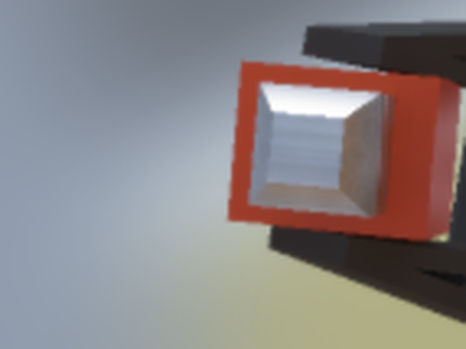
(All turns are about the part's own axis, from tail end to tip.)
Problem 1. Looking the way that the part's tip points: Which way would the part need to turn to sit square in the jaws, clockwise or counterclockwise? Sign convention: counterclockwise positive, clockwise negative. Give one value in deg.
5
